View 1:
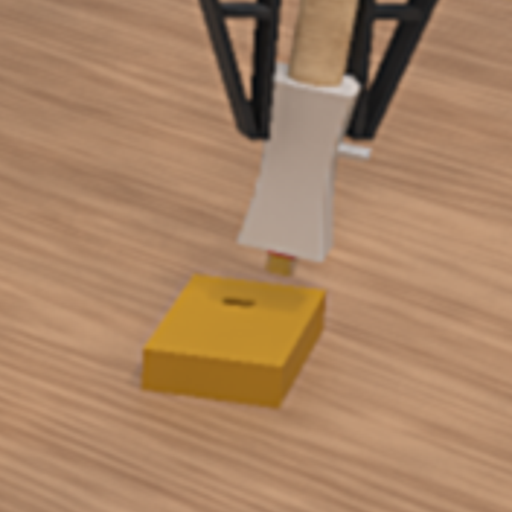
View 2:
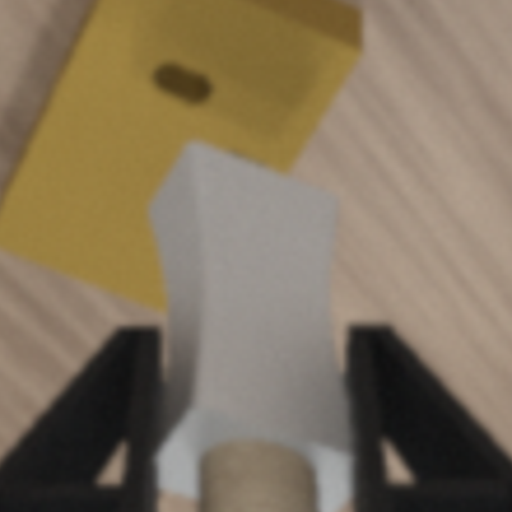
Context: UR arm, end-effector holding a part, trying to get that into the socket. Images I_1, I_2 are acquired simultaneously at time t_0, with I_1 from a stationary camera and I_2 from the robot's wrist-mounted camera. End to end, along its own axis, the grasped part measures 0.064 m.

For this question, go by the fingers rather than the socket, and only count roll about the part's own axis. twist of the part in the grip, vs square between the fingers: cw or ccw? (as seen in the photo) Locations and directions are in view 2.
cw

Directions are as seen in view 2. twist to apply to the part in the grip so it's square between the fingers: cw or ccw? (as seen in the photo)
ccw

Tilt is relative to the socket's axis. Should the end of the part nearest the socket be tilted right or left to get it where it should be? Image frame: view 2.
right

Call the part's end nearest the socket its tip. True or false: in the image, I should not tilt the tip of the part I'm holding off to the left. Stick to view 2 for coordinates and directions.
True

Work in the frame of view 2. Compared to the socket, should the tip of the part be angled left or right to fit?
Right.

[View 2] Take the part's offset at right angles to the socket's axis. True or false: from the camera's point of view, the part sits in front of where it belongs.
False

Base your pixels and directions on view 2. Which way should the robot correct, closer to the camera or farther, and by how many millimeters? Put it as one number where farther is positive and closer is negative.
-3 mm

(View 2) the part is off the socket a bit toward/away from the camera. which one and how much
away, 3 mm

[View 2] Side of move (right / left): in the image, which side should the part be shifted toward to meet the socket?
Left

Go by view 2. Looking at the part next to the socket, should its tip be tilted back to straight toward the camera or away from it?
Its tip should be tilted back away from the camera.

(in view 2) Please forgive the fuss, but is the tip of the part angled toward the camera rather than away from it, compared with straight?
Yes

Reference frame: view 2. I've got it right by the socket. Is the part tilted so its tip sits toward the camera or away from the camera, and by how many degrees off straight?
Tip toward the camera, 3°
